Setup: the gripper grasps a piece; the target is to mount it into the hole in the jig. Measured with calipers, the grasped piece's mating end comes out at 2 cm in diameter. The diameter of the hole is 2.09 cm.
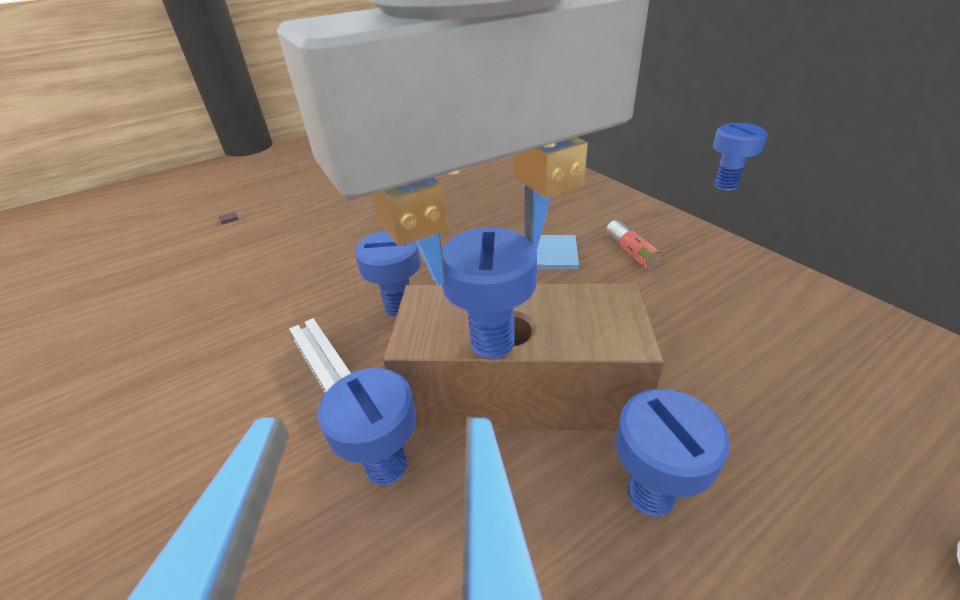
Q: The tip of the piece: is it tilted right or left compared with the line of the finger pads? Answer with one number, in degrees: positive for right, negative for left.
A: 0
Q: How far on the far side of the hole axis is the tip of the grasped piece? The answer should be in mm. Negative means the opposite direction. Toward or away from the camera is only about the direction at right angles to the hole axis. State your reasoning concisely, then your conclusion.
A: Tip at (492, 343), hole at (509, 327)
Gap along the axis ≈ 0.1 mm
Pushed straight in, it lands at (492, 343)
Its miss has a component of 15.5 px closer to the camera
Scale that way ≈ 1.51 px/mm
Offset = 15.5 / 1.51 = 10.3 mm
Final answer: -10.3
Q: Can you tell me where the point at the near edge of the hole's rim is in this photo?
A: (510, 343)
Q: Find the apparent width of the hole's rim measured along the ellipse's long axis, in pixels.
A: 44
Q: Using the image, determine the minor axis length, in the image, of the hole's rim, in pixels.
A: 30
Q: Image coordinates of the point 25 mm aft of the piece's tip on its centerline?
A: (490, 301)
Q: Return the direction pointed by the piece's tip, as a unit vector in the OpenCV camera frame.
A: [0.06, 0.77, 0.63]
